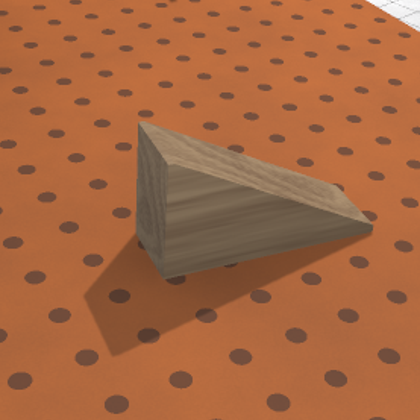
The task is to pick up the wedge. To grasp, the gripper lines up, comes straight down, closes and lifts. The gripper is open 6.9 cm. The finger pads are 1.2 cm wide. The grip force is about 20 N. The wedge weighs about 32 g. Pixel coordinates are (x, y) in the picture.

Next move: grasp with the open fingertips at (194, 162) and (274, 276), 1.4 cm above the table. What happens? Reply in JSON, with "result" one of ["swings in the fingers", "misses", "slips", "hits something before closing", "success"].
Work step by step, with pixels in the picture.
Way in: clear.
The fingers overlap it by 2.1 cm from their tips.
Width at the pads: 2.6 cm
Once gripped, the pads press on it head-on.
Weight: about 32 g
Center of mass: (229, 203), 0.1 cm horizontally from the middle of where it's gripped
The pads can hold that.
Answer: {"result": "success"}
